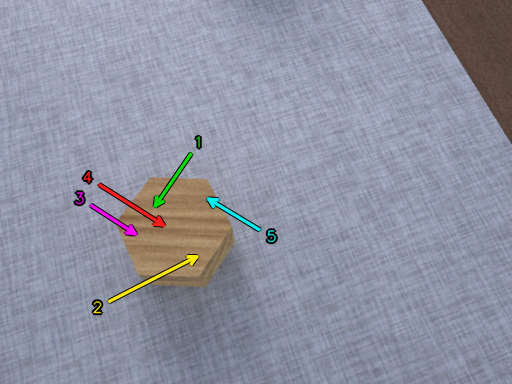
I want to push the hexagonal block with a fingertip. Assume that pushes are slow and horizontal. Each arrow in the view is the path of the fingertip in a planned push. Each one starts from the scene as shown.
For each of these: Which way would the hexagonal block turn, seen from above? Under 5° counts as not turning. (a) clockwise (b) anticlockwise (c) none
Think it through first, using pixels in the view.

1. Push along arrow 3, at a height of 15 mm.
Center of mass: (178, 233)
Path: (91, 205) to (135, 233)
Looking along the push, its line passes 10 mm right of the center of mass.
Pushing on the right turns it counterclockwise.
Answer: b

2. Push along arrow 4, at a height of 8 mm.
Center of mass: (178, 233)
Path: (99, 184) to (163, 224)
The line of the push goes through the center of mass.
That leaves almost no lever to turn it.
Answer: c
